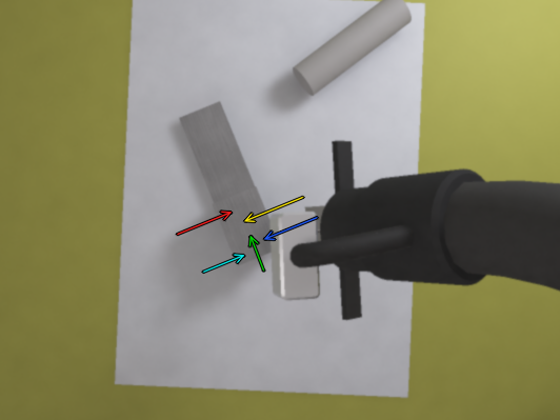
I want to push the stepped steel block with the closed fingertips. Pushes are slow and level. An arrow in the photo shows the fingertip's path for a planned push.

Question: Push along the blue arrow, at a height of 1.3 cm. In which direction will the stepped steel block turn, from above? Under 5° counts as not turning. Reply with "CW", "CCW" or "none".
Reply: CW

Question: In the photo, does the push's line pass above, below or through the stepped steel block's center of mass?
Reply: Below it

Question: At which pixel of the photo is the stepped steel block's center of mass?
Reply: [239, 208]

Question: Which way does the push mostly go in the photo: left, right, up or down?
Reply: left
